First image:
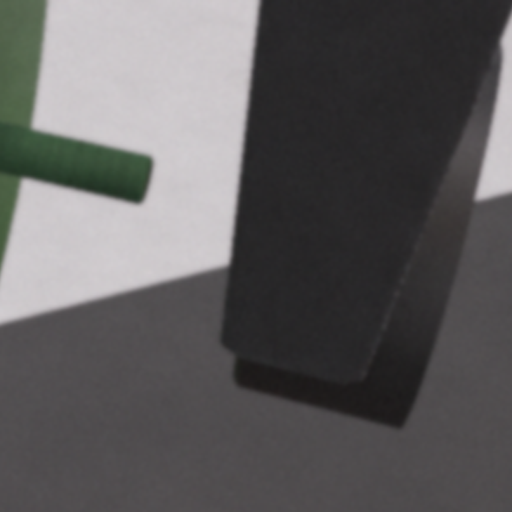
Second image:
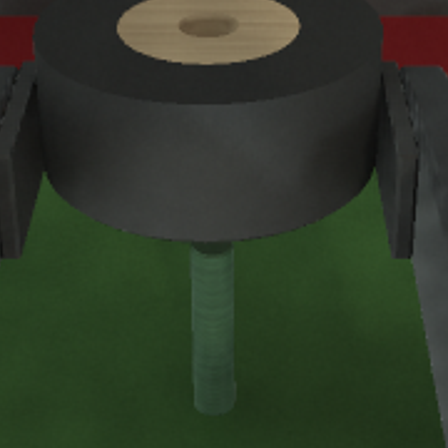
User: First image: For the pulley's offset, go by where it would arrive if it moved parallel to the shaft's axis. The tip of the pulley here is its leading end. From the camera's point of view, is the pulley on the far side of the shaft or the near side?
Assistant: The near side
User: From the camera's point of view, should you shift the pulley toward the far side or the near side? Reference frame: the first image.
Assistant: The far side
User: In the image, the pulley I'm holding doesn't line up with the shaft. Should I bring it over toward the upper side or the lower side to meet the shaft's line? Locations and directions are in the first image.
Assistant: lower
